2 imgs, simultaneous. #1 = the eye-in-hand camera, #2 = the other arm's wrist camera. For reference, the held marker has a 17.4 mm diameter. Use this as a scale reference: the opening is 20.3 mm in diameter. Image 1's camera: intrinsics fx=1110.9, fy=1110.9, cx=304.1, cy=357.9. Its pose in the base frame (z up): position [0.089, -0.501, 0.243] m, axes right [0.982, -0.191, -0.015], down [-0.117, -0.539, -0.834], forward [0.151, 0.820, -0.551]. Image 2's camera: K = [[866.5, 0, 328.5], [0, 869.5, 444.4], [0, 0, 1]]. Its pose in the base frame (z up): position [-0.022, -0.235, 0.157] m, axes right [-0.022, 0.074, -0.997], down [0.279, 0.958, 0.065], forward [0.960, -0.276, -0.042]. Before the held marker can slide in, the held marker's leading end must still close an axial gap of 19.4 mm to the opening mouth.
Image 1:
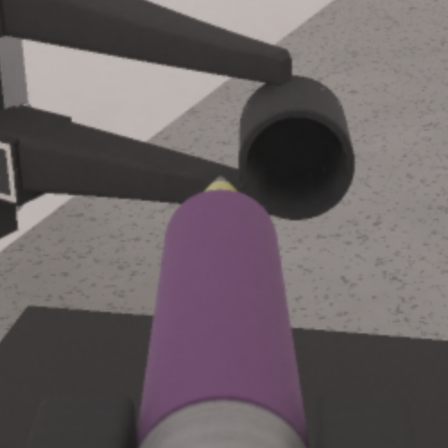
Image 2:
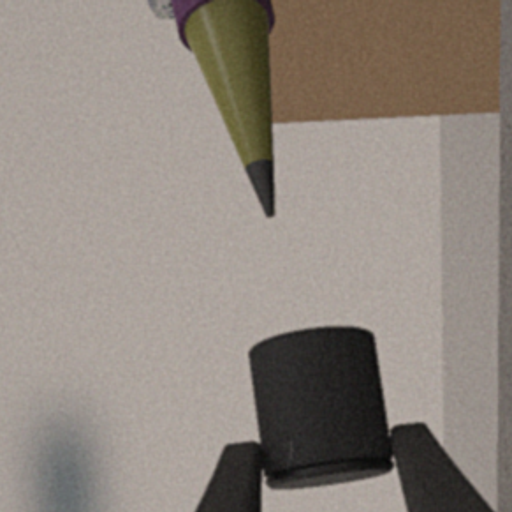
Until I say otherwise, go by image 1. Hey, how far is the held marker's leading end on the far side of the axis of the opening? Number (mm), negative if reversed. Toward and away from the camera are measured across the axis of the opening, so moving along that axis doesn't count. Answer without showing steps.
-4.1
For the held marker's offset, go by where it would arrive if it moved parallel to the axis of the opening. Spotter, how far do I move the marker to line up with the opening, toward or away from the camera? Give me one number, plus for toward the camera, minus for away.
-4.1 mm
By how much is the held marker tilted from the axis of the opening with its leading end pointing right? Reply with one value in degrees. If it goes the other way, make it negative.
-2
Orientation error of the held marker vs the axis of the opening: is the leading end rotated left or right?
Left
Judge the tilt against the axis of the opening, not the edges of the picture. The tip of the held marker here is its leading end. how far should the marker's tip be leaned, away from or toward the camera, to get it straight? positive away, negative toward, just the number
-5°
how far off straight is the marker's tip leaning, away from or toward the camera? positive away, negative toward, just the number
+5°
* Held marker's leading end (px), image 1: [220, 181]
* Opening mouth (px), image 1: [296, 166]
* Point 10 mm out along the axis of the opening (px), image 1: [298, 183]
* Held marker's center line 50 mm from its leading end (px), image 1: [221, 275]
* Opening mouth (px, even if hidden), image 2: [311, 343]
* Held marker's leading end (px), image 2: [270, 215]
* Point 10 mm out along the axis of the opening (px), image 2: [303, 291]
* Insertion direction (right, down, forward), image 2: [0.14, 0.98, -0.12]
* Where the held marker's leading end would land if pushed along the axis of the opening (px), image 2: [286, 325]
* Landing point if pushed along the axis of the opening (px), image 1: [223, 147]
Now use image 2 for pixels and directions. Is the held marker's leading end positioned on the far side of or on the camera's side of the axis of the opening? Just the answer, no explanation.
Camera's side
